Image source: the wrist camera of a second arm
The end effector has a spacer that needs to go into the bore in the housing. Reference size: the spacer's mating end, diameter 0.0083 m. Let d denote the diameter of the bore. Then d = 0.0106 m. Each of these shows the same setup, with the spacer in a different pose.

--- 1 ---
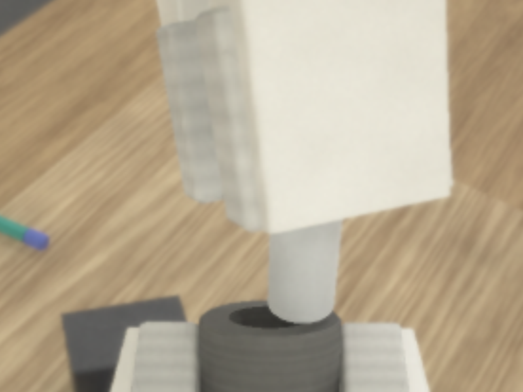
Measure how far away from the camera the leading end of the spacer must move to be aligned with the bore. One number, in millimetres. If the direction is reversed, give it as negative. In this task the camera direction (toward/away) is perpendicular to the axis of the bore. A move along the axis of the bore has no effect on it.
1.0

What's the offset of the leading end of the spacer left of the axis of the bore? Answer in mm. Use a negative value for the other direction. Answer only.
-3.9

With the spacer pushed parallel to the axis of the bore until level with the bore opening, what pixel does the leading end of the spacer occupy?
[300, 319]

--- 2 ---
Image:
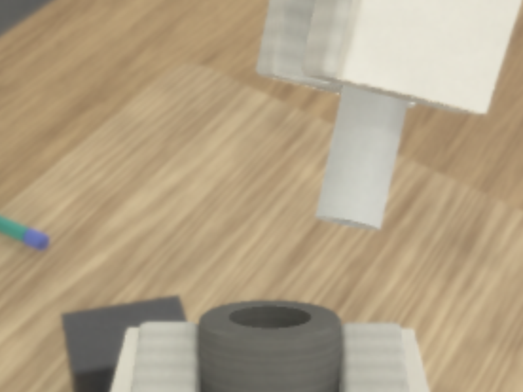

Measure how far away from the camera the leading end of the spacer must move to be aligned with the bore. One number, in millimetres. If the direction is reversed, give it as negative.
-3.5

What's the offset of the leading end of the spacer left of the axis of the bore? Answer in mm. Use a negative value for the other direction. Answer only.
-9.6

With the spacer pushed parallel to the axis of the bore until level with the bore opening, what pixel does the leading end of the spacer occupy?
[344, 310]

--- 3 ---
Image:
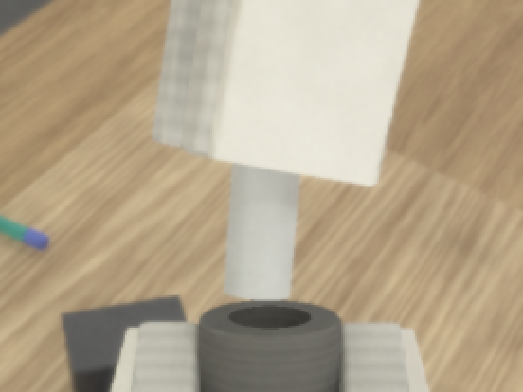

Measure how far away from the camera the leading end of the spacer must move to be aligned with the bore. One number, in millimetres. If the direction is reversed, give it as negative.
0.5

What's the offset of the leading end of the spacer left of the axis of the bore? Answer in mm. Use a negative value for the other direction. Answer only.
1.7

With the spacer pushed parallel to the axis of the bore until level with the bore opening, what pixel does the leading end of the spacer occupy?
[256, 317]

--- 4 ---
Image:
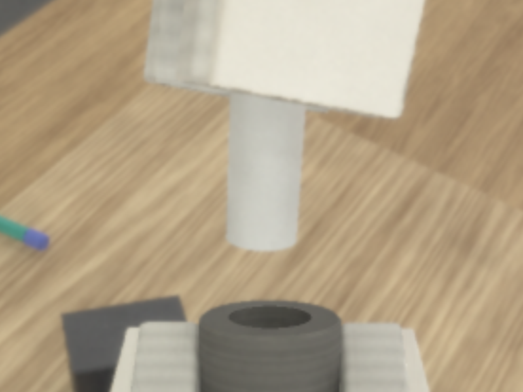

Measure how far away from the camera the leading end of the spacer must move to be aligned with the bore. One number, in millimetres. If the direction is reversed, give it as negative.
4.7

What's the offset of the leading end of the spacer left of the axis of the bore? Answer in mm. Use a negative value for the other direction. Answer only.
1.1

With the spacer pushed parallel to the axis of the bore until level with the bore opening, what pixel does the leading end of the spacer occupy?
[261, 326]
